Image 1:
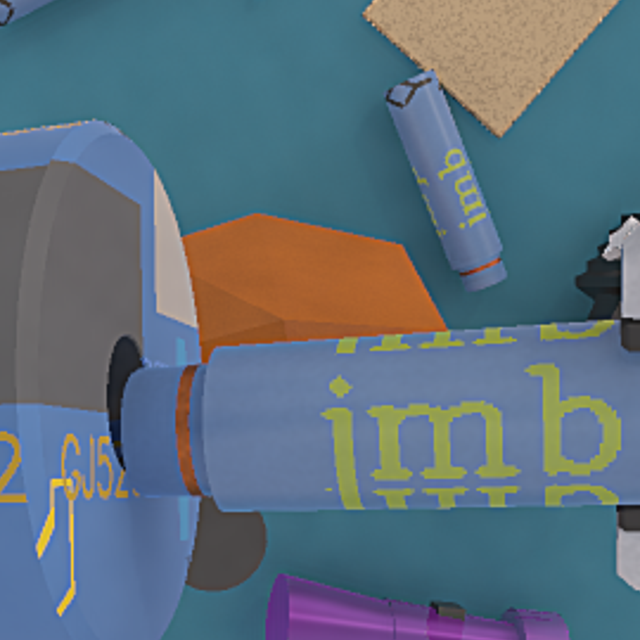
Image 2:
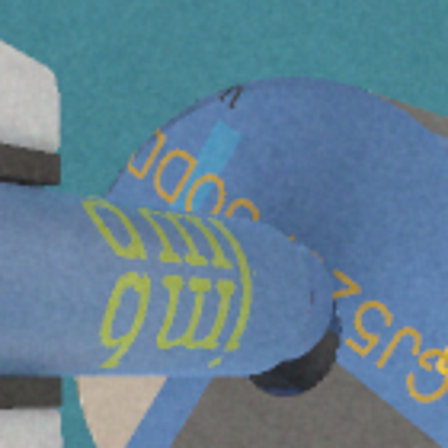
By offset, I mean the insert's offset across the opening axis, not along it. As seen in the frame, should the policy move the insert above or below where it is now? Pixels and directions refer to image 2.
Below

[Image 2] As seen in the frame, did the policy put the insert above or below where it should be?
Above
